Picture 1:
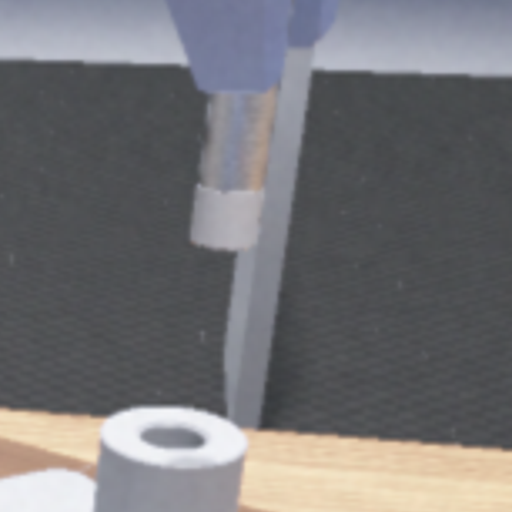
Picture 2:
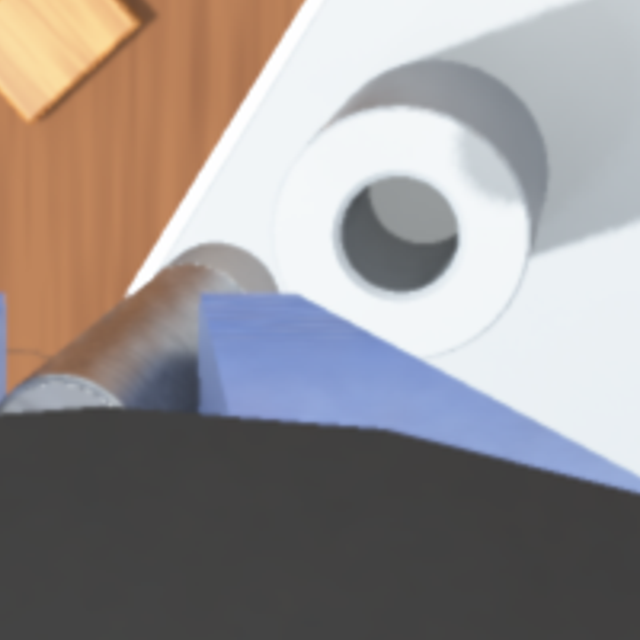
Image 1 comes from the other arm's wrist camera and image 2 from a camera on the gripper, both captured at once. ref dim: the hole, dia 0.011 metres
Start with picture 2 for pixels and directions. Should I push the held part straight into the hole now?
Not yet. Swing the held part's back end 3° right, pivoting on its tip. Shift the held part 11 mm right. Then slide it straight in.
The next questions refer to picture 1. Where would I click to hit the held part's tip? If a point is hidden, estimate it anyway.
[222, 242]
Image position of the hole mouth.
[173, 435]
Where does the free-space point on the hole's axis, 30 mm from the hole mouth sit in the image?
[194, 261]
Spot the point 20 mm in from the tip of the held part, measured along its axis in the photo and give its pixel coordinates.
[240, 117]
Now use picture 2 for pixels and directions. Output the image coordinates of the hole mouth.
[399, 236]
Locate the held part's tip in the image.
[219, 304]
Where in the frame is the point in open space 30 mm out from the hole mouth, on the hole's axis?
[359, 308]
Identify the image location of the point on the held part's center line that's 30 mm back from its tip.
[120, 398]
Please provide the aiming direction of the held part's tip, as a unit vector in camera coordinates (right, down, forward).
[0.28, -0.23, 0.93]
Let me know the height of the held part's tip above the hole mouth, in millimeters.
30 mm
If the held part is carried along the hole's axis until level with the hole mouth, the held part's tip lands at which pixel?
[276, 232]
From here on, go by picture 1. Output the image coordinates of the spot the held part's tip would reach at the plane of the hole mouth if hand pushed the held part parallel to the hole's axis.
[200, 412]
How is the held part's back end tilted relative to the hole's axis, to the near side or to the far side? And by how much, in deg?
far side, 3°
